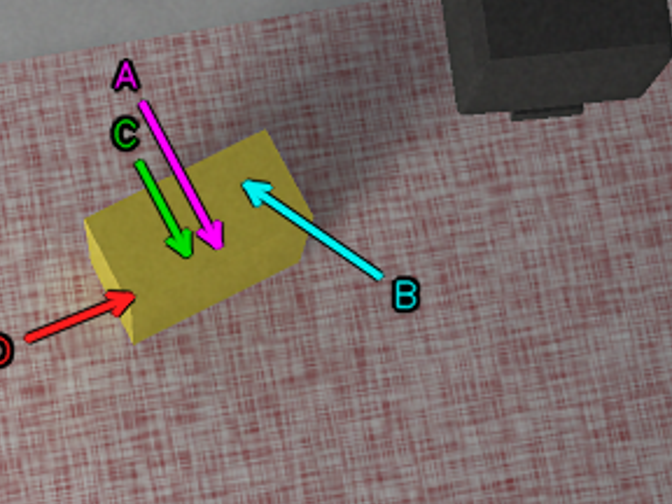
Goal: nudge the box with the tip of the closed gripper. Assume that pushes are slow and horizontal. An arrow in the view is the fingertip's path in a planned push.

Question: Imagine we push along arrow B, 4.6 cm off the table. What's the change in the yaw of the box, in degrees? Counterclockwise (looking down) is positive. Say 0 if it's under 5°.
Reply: 25
